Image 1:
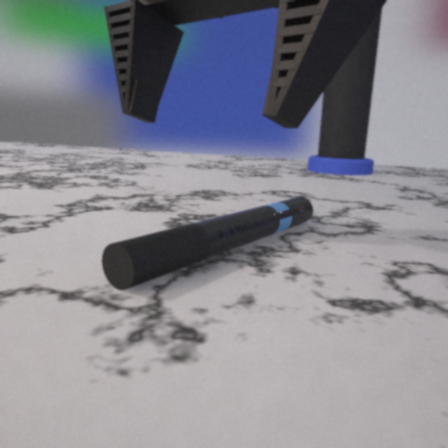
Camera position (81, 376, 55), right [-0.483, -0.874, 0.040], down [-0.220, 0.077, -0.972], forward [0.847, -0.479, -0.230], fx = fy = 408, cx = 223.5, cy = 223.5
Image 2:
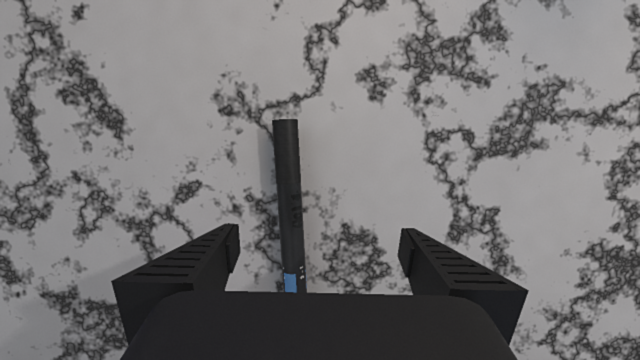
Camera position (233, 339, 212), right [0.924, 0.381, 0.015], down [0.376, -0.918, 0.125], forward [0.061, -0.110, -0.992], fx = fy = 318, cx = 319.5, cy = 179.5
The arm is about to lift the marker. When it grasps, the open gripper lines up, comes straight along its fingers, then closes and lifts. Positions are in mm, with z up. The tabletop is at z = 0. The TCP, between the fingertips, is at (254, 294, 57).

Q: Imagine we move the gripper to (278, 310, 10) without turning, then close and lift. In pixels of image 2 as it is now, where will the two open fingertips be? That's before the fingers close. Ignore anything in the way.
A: (300, 206) and (424, 209)

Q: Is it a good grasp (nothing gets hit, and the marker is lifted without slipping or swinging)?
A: No.

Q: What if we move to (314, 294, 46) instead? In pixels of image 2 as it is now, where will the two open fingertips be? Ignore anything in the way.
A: (347, 271) and (492, 274)
